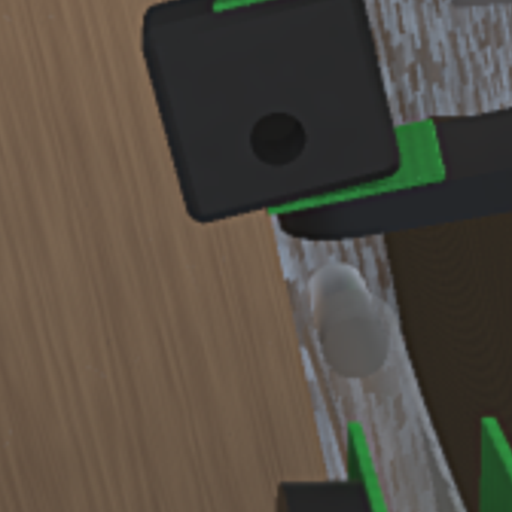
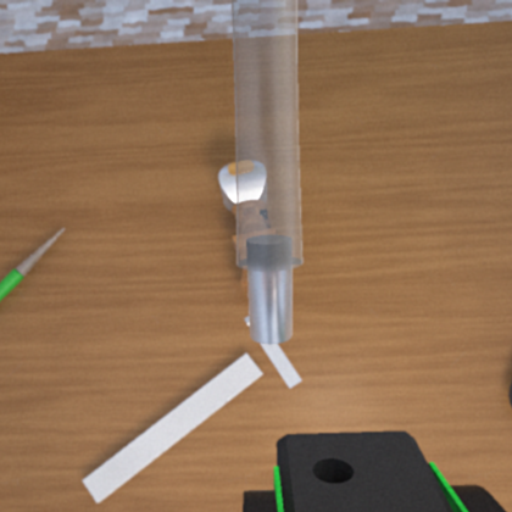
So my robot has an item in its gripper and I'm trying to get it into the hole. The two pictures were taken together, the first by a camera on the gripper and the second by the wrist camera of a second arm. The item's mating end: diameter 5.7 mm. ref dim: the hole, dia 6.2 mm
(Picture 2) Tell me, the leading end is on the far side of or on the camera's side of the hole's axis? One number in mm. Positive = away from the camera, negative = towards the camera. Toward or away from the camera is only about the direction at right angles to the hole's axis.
-2
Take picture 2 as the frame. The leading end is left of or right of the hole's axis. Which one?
left
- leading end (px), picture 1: x=336, y=289
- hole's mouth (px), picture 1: x=278, y=139
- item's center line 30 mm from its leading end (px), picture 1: x=388, y=447
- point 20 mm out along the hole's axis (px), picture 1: x=295, y=196
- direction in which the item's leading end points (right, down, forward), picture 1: [0.01, -0.24, 0.97]
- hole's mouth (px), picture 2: x=333, y=470
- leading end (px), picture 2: x=271, y=336
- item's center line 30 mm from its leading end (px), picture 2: x=266, y=89
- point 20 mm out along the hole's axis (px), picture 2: x=336, y=350
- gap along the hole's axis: 23 mm
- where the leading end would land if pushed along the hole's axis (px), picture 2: x=274, y=478
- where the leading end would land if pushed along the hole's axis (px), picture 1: x=310, y=210
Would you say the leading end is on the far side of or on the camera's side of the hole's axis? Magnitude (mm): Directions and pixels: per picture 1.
far side, 9 mm
